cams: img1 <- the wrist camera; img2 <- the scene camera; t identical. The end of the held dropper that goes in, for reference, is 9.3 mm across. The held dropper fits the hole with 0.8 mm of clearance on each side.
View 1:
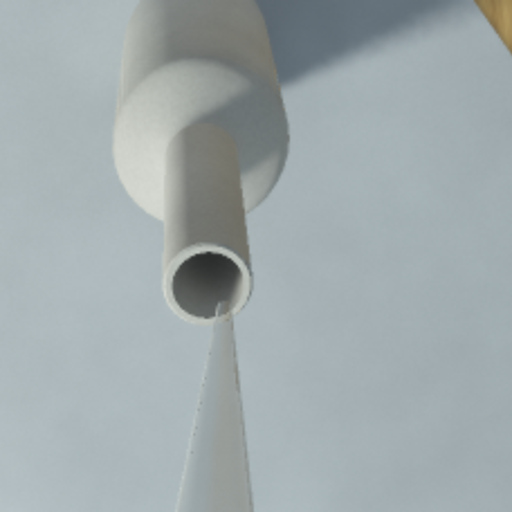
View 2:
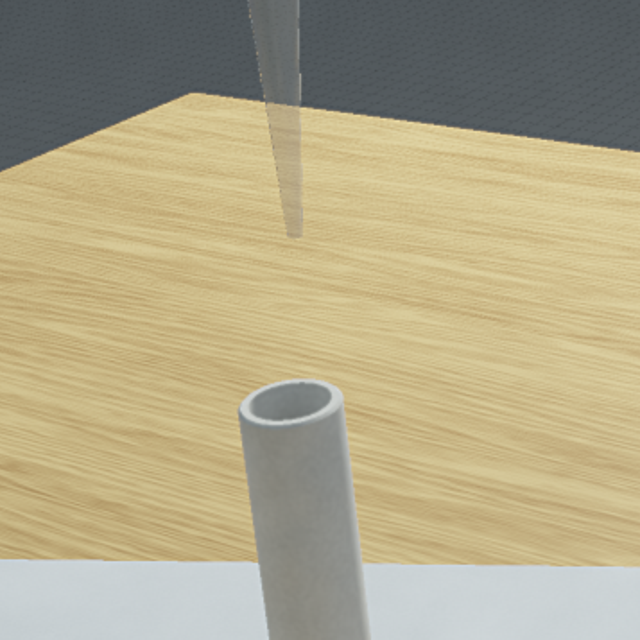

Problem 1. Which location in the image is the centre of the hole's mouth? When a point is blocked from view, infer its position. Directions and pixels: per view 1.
[207, 285]
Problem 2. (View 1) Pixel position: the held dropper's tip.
[224, 307]
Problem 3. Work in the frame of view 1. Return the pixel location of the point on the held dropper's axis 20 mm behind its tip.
[220, 385]
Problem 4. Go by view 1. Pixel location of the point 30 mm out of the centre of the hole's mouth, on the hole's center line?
[212, 381]
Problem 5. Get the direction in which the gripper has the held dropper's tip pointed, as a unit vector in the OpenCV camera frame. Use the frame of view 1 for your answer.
[0.12, -0.61, 0.79]
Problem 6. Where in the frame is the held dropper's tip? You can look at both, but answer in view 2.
[295, 236]
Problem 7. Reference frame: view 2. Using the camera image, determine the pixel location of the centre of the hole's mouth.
[290, 401]
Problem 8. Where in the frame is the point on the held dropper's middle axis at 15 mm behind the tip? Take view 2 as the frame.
[284, 117]
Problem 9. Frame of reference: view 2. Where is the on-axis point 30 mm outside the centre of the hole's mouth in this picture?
[262, 185]
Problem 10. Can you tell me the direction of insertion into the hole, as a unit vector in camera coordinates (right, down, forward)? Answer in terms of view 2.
[0.05, 0.95, 0.31]
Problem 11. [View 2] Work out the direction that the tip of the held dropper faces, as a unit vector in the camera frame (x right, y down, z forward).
[0.04, 0.97, 0.25]
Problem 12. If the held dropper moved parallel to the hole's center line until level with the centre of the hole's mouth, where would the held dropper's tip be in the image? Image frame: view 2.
[318, 425]
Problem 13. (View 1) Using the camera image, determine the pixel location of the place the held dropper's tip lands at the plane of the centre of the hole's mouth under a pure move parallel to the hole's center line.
[218, 231]
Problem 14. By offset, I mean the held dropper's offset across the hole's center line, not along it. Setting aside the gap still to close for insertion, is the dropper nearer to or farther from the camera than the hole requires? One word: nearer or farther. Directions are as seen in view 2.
nearer
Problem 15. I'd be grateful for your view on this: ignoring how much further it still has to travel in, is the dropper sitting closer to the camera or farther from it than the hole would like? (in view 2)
closer
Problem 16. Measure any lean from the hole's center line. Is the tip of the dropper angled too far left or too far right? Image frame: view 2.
Too far left
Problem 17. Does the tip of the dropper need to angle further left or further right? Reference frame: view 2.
Further right
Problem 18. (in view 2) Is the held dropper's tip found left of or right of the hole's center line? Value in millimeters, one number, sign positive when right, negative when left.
3
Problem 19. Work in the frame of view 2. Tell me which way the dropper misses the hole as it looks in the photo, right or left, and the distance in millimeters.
Right, 3 millimeters
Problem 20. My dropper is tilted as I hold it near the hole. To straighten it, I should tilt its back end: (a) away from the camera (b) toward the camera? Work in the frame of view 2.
b
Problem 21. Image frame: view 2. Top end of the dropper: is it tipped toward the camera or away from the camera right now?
away
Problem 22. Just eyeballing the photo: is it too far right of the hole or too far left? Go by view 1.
It's too far right.
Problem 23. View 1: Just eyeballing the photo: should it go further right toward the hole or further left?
It should go further left.
